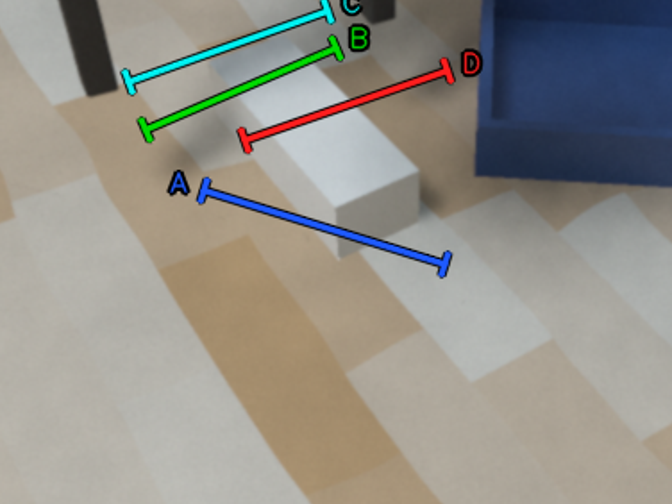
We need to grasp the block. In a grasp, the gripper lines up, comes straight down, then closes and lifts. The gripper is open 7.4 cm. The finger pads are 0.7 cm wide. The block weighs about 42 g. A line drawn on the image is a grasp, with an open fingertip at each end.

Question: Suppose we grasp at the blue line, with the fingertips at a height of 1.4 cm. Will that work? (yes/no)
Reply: no
